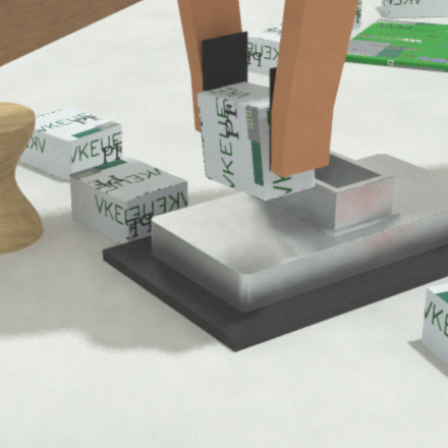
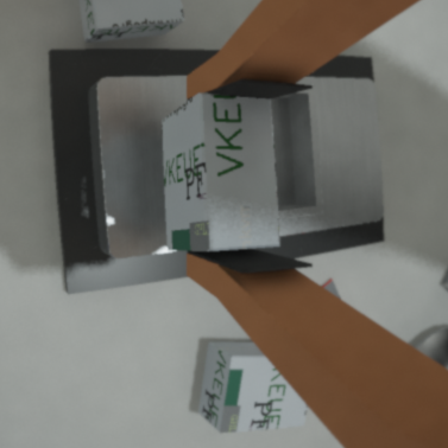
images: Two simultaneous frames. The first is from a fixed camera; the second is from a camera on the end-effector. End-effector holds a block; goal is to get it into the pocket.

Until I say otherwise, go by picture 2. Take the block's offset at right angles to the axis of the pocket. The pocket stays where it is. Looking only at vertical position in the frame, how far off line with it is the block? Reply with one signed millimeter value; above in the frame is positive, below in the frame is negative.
-9.3 mm
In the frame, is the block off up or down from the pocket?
down
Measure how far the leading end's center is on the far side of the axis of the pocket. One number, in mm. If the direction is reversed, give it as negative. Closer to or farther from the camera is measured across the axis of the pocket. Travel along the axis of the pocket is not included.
-35.3
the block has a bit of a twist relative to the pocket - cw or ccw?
cw
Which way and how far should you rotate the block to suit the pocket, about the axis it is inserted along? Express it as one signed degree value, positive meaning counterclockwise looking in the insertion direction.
+4°
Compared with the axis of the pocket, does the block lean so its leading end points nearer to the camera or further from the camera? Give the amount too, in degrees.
Further, 2°
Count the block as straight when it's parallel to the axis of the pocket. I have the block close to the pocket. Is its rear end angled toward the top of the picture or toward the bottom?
Top
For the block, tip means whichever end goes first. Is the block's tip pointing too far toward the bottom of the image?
Yes
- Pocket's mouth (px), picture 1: (323, 165)
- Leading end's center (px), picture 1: (258, 182)
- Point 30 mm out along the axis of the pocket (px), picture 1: (327, 85)
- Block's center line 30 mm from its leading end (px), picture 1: (251, 96)
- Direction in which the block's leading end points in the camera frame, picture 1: [0.13, 0.93, 0.35]
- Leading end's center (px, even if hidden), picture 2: (195, 184)
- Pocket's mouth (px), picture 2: (287, 150)
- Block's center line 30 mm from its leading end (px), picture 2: (239, 170)
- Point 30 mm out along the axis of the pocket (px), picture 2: (344, 146)
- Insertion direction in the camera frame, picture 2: [-0.41, 0.00, 0.91]
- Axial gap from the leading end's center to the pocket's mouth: 4.5 mm
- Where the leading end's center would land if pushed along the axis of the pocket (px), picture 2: (189, 184)
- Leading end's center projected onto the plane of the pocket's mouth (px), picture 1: (258, 195)
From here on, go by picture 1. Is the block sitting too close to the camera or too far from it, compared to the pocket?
Too close
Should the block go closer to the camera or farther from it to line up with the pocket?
Farther
